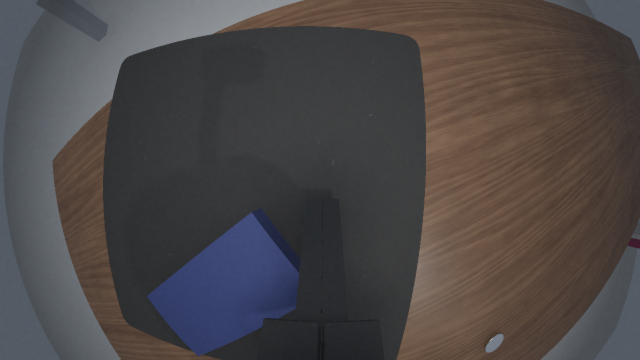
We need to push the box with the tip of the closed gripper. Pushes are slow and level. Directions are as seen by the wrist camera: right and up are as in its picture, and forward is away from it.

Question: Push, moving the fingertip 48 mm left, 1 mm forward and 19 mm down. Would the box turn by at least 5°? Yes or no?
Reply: Yes

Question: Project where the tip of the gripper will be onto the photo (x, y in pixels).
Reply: [251, 235]

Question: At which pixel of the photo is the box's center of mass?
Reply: [222, 294]
